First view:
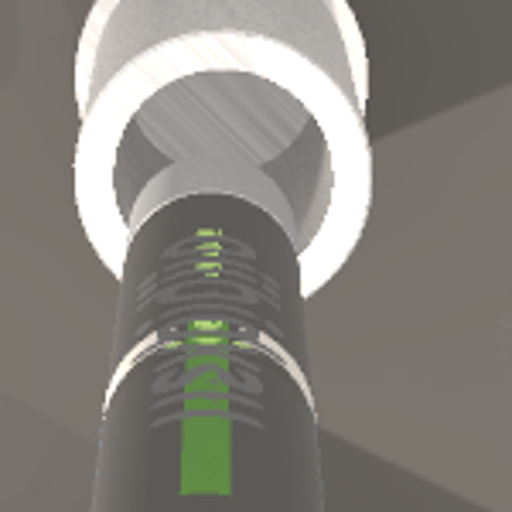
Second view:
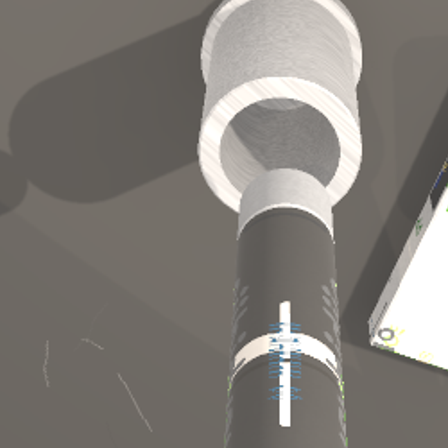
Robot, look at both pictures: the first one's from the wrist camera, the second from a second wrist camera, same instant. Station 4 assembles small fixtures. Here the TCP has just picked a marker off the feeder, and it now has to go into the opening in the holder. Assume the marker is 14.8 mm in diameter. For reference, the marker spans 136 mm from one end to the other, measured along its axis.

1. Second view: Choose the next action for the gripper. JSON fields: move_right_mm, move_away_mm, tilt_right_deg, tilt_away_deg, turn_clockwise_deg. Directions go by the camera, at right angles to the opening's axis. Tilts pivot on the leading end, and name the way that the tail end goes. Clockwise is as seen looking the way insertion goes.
{"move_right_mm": -1.1, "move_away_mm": -0.1, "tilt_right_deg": 0, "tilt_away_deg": 0, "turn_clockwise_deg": 0}
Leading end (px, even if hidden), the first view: (211,234)
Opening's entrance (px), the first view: (223,177)
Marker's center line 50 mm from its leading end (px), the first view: (208,435)
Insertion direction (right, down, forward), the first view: [0.05, -0.10, 0.99]
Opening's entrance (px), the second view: (279,152)
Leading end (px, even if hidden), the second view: (285,206)
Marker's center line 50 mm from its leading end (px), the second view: (285,393)
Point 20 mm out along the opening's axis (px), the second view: (278,207)
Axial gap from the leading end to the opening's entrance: 19.5 mm
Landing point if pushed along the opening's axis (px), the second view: (285,153)
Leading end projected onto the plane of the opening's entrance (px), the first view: (211,176)

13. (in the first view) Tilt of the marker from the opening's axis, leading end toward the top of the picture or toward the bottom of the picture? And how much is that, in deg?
0°

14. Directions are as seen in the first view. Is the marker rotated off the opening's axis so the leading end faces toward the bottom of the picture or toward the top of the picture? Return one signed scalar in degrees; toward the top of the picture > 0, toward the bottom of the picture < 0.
0

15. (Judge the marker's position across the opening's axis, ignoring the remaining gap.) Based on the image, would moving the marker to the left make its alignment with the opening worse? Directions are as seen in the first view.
Yes

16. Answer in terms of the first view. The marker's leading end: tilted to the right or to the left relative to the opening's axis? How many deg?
0°
